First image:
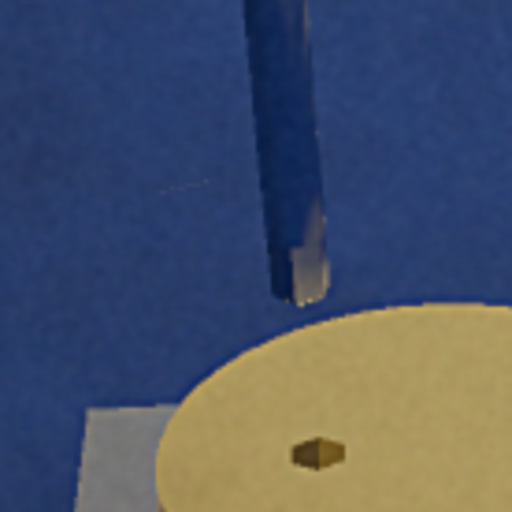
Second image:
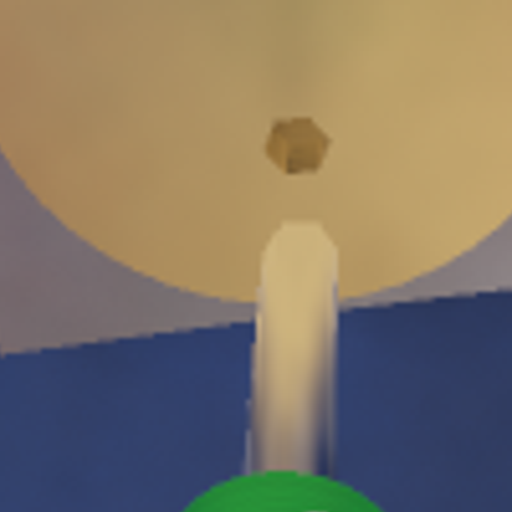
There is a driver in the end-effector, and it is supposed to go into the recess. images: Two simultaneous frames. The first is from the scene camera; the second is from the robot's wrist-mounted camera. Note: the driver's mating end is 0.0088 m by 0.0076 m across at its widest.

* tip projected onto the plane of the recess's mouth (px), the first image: [309, 461]
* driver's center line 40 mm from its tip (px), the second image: [290, 440]
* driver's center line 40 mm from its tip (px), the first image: [278, 47]
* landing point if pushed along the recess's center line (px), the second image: [312, 152]
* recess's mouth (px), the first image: [317, 453]
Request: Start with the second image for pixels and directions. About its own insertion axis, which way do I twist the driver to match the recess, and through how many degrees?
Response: Counterclockwise, through 8 degrees.
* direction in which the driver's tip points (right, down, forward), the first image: [-0.02, 0.88, 0.47]
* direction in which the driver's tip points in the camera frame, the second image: [-0.03, -0.60, 0.80]
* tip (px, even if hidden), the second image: [300, 249]
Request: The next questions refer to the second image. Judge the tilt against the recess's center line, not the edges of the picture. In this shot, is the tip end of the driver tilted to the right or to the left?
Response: It's tilted to the left.
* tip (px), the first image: [301, 291]
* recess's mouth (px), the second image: [297, 145]
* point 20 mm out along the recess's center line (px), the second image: [288, 209]
